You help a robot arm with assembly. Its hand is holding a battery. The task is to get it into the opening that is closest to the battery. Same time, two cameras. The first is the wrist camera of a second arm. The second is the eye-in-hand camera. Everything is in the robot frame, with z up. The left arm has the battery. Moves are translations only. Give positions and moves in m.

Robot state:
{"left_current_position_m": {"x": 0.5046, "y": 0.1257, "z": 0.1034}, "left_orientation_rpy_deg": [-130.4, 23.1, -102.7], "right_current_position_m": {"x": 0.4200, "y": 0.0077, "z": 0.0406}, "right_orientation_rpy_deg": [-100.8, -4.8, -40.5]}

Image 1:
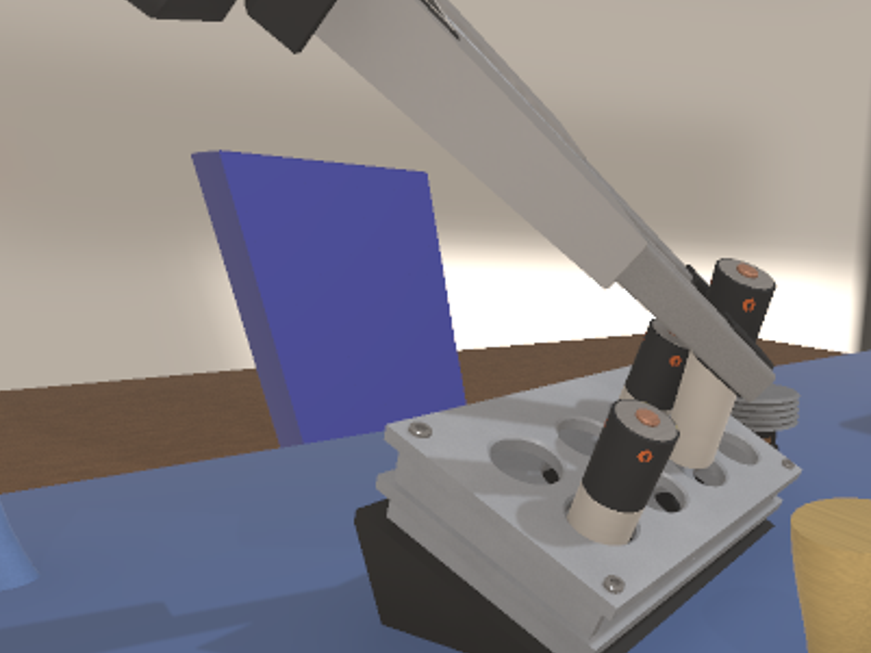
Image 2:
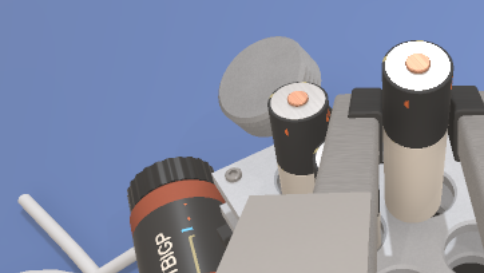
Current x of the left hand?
0.5046 m
